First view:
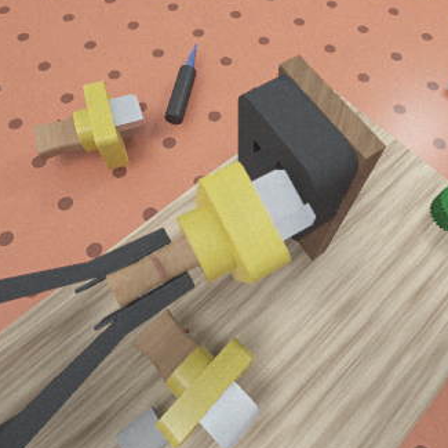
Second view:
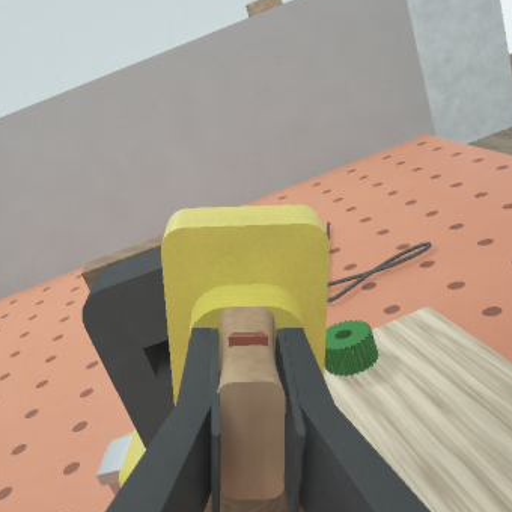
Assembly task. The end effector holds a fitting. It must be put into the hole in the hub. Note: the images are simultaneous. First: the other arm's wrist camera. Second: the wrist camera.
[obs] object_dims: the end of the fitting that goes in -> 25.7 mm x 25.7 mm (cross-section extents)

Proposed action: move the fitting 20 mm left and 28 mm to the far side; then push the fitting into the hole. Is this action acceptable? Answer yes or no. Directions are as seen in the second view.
No. Swing the fitting's rear end 3° right and 3° to the near side, pivoting on its leading end. Roll it 18° counterclockwise, as seen from its rear end. Then make that move, and guide it straight in.

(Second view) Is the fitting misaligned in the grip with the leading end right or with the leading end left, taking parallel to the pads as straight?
right

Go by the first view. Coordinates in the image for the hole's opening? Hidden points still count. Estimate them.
(268, 166)

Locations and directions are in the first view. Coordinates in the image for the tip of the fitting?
(294, 196)

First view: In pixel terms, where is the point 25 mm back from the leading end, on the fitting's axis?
(242, 224)

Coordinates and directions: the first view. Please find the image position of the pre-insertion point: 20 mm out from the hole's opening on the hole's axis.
(234, 185)

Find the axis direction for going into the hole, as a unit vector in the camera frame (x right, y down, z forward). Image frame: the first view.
[0.83, -0.47, 0.30]

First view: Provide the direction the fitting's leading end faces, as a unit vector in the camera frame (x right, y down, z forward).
[0.87, -0.44, 0.25]

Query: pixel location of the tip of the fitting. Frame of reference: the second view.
(244, 278)

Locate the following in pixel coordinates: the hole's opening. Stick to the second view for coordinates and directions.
(186, 351)

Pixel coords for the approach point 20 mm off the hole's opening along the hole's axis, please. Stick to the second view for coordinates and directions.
(185, 382)

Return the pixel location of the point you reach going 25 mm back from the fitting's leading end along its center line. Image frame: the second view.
(245, 316)

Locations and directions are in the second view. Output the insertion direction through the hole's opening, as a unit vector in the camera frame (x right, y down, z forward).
[-0.02, -0.38, 0.92]

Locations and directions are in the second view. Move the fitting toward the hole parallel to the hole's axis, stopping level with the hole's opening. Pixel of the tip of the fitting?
(242, 270)

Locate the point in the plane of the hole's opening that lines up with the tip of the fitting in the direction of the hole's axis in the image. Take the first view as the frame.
(308, 187)

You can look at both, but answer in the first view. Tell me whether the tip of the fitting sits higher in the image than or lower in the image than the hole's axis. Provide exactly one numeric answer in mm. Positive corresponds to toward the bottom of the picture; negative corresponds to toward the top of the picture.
+18

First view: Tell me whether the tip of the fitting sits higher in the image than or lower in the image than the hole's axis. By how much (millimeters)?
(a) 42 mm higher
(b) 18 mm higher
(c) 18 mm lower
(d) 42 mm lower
c
